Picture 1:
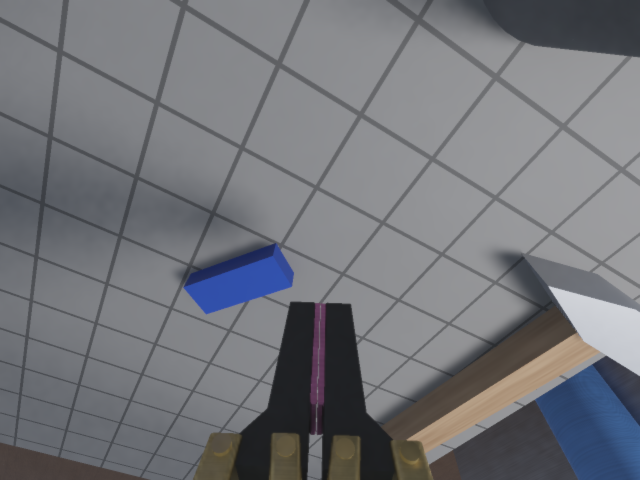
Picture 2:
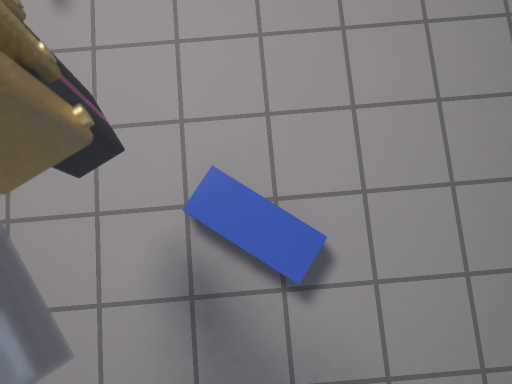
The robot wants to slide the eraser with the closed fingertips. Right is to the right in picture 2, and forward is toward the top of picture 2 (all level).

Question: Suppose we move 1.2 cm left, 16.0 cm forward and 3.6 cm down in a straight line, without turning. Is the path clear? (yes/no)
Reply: yes
